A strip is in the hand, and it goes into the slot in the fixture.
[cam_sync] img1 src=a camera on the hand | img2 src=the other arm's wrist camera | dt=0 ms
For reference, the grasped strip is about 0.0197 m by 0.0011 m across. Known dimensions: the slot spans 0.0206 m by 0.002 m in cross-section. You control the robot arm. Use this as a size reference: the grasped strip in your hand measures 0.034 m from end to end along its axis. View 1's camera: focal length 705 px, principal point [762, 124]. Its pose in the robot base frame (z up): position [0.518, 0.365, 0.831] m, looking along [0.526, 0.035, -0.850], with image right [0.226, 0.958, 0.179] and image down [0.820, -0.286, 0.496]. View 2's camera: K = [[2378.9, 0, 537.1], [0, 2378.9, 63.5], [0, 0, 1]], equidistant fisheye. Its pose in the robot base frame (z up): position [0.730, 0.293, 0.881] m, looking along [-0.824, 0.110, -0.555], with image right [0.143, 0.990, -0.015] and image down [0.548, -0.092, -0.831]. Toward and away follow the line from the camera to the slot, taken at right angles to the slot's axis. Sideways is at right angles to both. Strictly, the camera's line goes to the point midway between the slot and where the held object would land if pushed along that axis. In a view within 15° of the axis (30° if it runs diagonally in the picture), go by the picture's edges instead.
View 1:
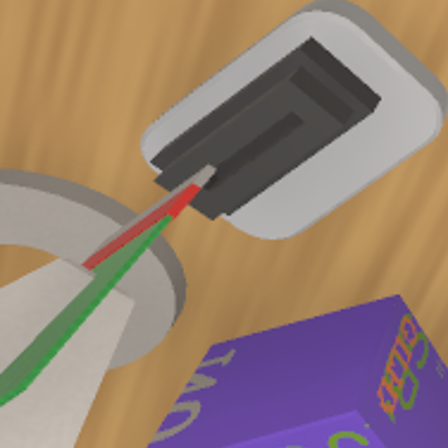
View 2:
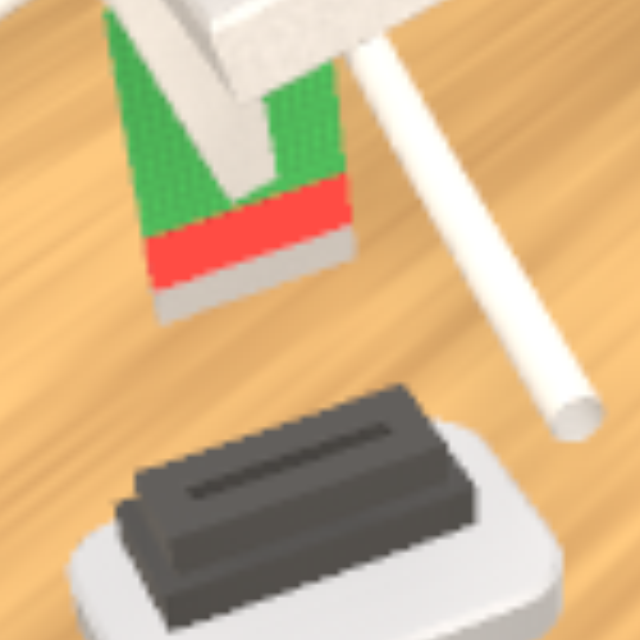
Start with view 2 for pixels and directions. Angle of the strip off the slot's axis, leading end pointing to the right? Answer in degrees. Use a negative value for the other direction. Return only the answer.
2
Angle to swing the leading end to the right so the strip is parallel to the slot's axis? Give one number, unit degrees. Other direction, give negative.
-2
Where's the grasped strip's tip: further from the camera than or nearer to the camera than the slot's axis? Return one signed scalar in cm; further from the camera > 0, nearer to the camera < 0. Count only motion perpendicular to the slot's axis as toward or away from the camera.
0.40
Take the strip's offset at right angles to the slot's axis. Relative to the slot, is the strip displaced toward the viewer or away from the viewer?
Away from the viewer
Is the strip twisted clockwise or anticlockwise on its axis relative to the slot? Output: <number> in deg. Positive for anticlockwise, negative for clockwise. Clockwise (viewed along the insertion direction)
0
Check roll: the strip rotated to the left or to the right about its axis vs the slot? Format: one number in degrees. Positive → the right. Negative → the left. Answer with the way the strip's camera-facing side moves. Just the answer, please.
0
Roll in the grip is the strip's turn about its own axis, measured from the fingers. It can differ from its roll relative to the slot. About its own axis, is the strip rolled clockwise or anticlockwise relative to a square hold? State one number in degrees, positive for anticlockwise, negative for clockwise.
0
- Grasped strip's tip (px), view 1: [159, 205]
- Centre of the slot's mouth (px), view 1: [248, 153]
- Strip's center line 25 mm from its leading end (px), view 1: [22, 357]
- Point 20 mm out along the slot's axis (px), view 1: [182, 233]
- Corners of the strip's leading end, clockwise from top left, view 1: [104, 239], [208, 164], [216, 169], [112, 244]
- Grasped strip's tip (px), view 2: [257, 287]
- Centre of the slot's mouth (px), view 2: [289, 458]
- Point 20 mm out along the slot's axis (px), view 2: [272, 298]
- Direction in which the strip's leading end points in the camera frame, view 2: [0.04, 0.82, 0.58]
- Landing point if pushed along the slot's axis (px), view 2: [273, 432]
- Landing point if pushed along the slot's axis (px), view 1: [224, 134]
